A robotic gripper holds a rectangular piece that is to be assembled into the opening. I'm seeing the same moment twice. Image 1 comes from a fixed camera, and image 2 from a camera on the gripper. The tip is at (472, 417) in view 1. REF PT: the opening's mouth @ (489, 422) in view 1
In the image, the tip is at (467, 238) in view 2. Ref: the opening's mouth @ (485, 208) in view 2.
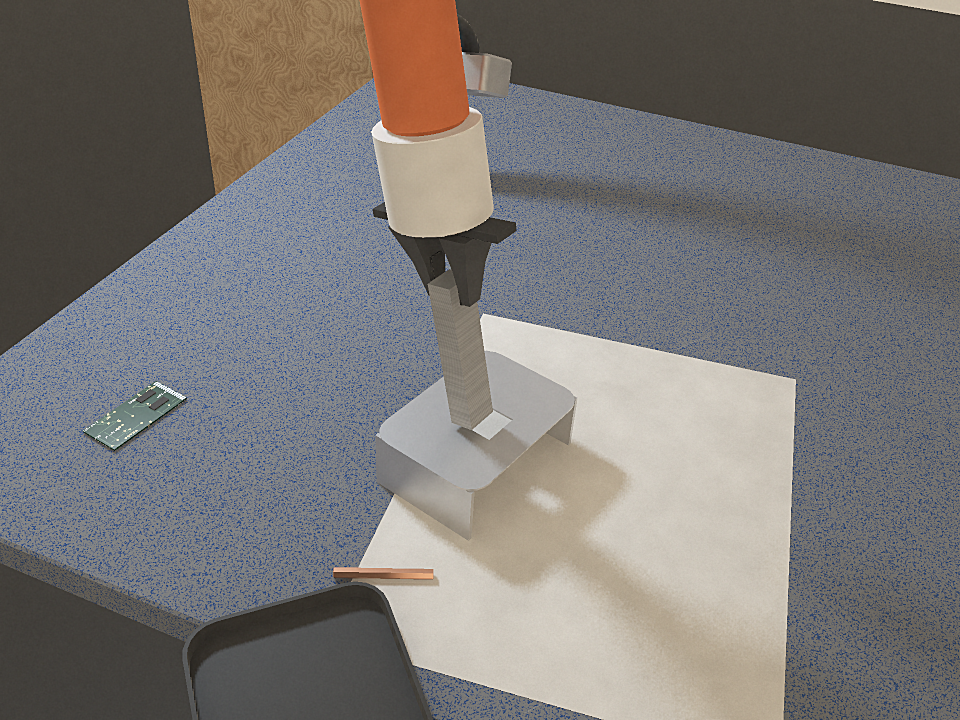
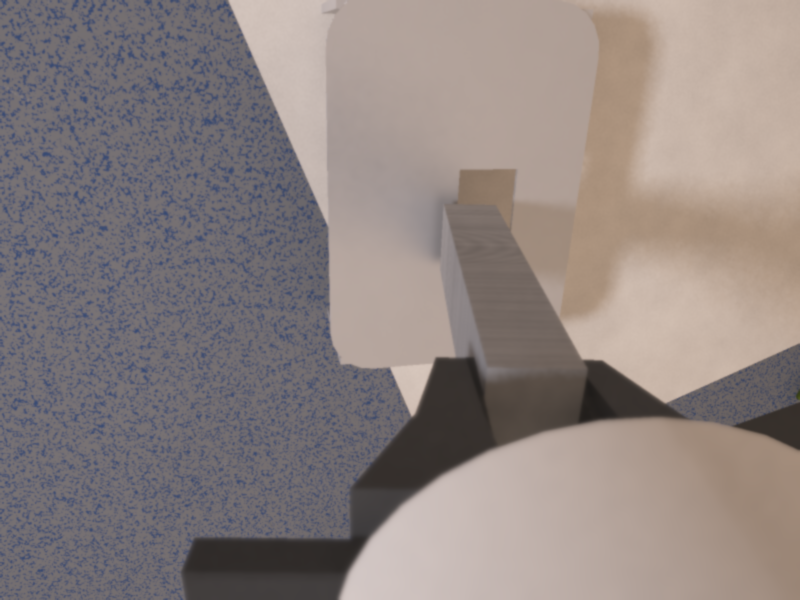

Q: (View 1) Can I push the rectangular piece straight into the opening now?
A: Not yet. Swing the rectangular piece's tail end 10° to the right and 6° toward the viewer, pivoting on its tip. Move the rectangular piece 11.6 mm to the right and 2.5 mm away from the viewer. Then guide it straight in.
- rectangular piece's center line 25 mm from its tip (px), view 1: (467, 387)
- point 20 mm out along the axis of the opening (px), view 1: (490, 400)
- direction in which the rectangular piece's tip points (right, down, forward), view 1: [0.12, 0.84, 0.53]
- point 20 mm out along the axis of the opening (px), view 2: (506, 224)
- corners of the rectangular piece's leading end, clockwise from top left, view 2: (443, 203), (495, 204), (489, 270), (440, 269)
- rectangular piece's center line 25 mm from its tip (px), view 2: (476, 264)
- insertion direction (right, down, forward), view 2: [-0.22, -0.40, 0.89]
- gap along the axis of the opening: 6.2 mm
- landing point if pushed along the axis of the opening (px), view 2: (461, 232)
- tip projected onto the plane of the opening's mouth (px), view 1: (472, 423)

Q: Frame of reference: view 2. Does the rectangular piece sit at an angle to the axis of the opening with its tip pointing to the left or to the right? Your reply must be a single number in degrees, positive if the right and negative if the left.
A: 12
